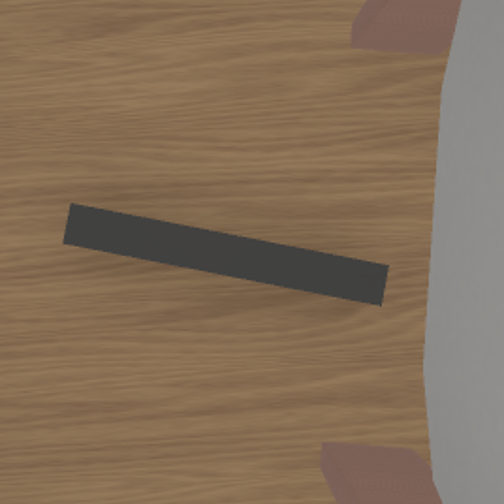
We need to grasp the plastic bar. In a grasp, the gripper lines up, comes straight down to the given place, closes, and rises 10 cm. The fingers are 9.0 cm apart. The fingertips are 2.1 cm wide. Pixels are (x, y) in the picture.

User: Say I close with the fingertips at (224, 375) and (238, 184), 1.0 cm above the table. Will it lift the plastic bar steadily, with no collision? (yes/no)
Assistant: yes
